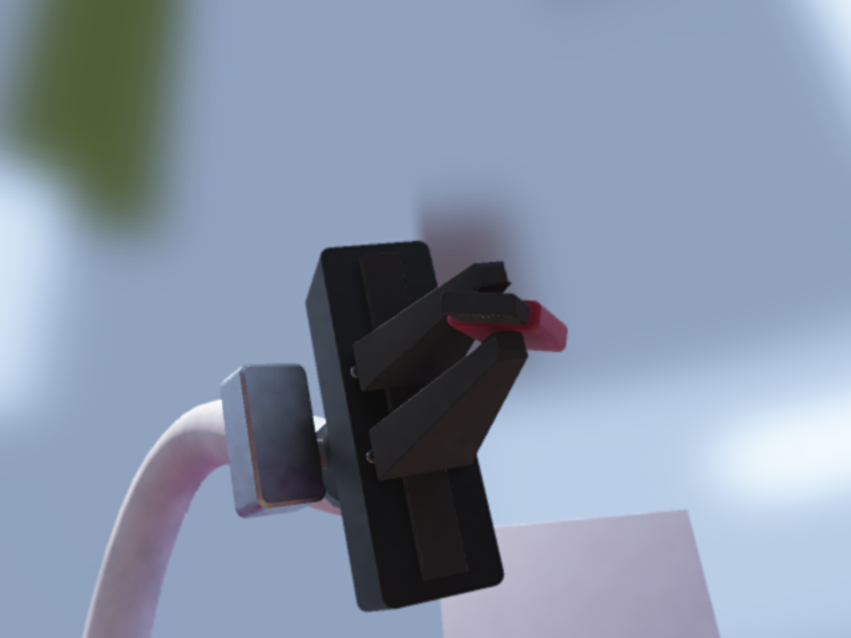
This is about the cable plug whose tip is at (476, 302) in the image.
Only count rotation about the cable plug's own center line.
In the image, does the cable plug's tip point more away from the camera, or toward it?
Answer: Toward

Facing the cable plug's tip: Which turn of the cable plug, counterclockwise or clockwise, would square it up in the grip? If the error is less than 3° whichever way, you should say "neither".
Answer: Counterclockwise

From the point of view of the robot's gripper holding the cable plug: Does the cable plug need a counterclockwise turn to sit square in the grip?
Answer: No
